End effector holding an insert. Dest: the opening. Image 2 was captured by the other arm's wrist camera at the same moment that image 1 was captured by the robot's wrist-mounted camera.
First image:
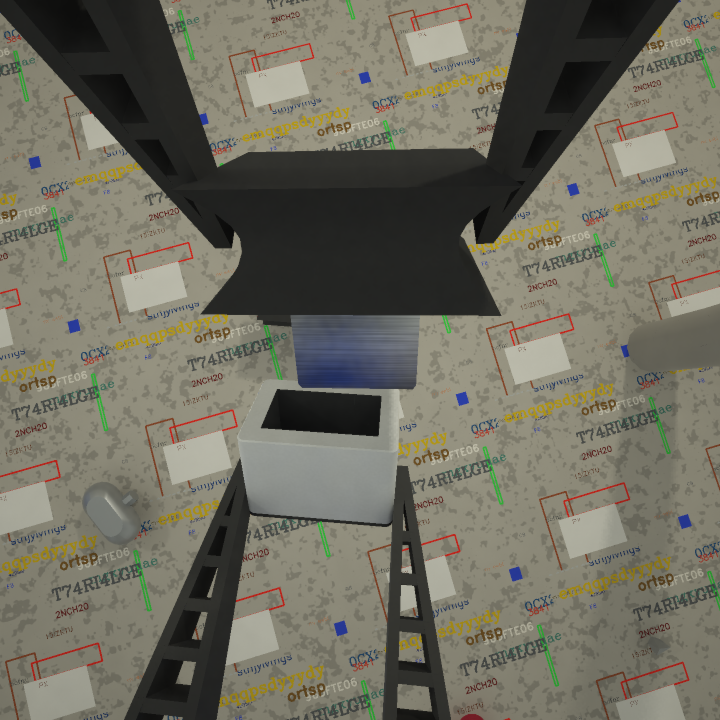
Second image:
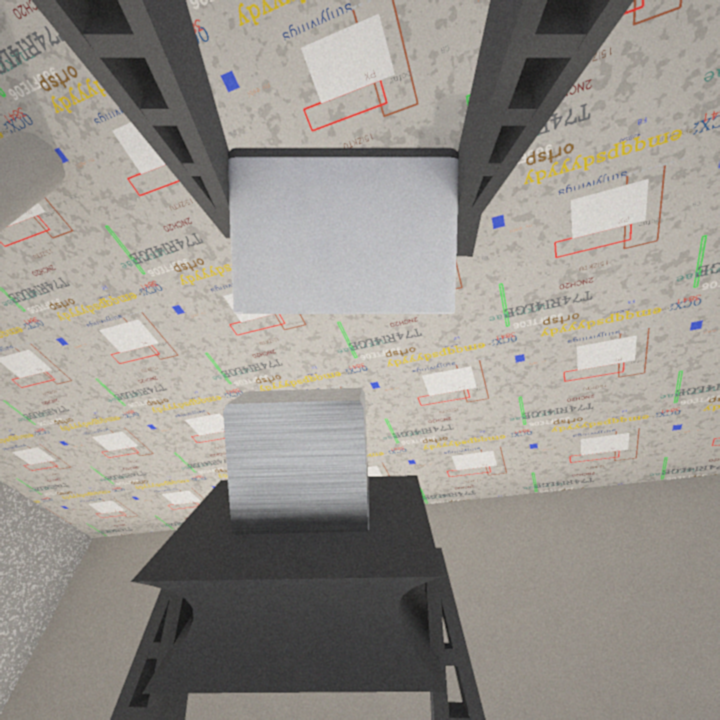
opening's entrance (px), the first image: (324, 411)
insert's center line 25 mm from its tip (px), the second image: (304, 498)
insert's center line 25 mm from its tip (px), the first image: (356, 287)
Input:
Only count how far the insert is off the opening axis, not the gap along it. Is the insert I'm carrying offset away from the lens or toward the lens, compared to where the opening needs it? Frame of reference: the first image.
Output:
It's offset toward the lens.
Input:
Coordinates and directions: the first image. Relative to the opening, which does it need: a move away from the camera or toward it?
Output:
away
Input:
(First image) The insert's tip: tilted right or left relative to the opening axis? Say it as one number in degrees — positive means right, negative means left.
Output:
2
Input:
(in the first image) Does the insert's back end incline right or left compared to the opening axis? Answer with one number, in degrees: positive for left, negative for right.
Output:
2
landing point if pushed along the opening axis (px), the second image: (297, 313)
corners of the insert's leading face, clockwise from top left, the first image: (310, 358), (410, 359), (412, 389), (301, 387)
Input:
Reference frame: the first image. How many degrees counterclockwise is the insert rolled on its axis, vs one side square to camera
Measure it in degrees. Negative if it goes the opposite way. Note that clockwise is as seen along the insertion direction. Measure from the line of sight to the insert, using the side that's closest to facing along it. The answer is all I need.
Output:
-4
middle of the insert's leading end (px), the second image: (298, 395)
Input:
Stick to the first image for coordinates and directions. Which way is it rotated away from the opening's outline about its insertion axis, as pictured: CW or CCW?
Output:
CCW
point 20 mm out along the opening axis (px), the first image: (322, 355)
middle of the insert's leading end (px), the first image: (358, 372)
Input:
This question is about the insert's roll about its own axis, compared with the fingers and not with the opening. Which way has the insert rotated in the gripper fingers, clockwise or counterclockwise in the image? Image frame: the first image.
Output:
Clockwise
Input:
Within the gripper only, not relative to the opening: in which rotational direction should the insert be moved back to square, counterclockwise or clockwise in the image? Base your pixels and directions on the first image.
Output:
Counterclockwise
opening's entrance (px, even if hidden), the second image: (346, 312)
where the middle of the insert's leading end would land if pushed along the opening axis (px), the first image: (357, 426)
